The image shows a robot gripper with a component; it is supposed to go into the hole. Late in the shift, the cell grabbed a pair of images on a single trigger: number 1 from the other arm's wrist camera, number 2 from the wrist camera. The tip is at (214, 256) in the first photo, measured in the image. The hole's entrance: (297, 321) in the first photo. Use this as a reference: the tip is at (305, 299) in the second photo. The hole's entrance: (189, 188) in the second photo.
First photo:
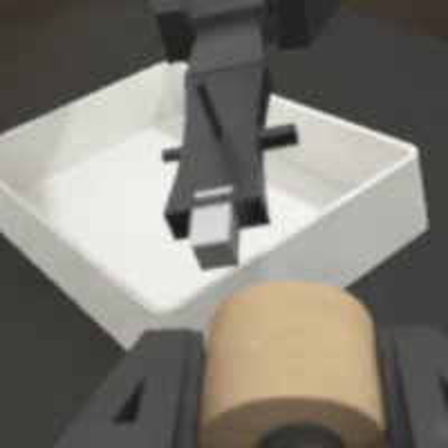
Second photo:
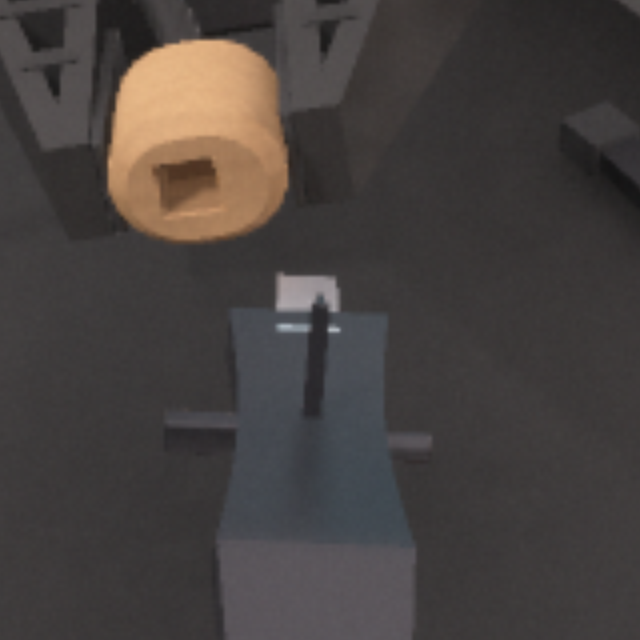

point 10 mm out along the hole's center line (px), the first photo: (295, 258)

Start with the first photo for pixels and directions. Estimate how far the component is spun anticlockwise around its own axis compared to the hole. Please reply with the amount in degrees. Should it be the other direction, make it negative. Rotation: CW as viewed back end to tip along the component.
-13

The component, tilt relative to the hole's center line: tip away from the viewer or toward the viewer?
away
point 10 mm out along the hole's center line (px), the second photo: (186, 248)
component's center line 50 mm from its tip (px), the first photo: (232, 37)
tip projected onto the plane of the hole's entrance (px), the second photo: (299, 206)

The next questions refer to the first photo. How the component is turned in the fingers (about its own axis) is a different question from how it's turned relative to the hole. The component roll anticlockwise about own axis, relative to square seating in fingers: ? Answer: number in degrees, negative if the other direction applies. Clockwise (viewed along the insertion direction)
-5
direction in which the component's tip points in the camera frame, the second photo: [0.00, -0.48, 0.87]
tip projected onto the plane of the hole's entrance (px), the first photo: (205, 348)
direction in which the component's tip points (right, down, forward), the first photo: [-0.01, 0.56, -0.83]
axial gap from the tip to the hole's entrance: 1.50 cm
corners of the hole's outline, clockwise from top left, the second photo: (154, 168), (212, 159), (223, 208), (166, 216)
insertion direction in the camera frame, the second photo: [-0.02, -0.58, 0.82]
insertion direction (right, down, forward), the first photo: [-0.01, 0.46, -0.89]

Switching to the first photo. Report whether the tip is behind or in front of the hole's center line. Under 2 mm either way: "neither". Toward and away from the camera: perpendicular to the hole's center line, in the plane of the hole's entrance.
behind

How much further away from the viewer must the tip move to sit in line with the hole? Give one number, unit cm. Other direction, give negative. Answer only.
-0.46
